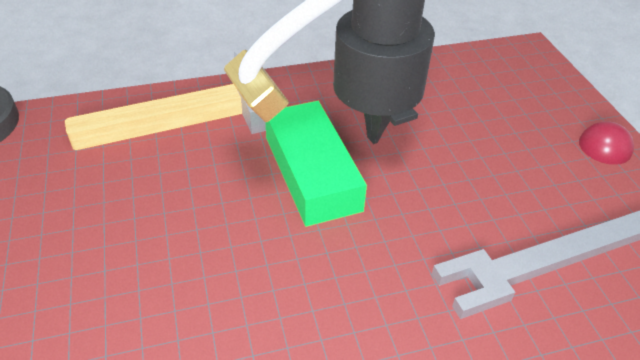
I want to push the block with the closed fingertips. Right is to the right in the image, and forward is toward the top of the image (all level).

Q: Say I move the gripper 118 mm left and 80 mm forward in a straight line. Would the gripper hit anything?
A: Yes
